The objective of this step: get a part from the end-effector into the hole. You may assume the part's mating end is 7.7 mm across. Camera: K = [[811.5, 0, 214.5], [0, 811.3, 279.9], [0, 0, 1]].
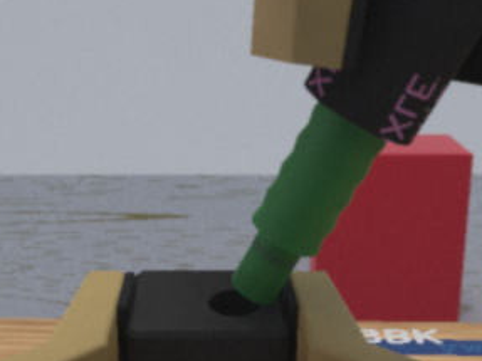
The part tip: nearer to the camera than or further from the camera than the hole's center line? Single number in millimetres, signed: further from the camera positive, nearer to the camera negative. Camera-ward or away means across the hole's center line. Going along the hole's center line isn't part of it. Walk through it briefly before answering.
Leading end at (252, 289), hole at (234, 302)
Gap along the axis ≈ 2.7 mm
Pushed straight in, it lands at (252, 304)
Its miss has a component of 1.1 px nearer to the camera
Scale that way ≈ 3.08 px/mm
Offset = 1.1 / 3.08 = 0.4 mm
=> -0.4
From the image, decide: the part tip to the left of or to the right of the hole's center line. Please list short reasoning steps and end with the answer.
Leading end at (252, 289), hole at (234, 302)
Gap along the axis ≈ 2.7 mm
Pushed straight in, it lands at (252, 304)
Its miss has a component of 17.1 px to the right
Scale that way ≈ 6.2 px/mm
Offset = 17.1 / 6.2 = 2.8 mm
=> right
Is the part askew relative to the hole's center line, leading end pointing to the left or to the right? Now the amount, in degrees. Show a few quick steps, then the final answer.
Leading end at (252, 289)
30 mm back along its center line: (348, 127)
If it were straight, that would be at (257, 105)
The difference has a component of 92.6 px to the right
At about 7.03 px/mm, that's 92.6 / 7.03 = 13.2 mm
Its back end leans asin(13.2 / 30) = 26° that way, so its leading end points to the left
=> 26 degrees left
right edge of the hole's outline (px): (261, 303)
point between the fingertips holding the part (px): (397, 74)
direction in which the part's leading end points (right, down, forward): [-0.44, 0.78, 0.45]
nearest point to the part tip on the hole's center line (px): (235, 288)
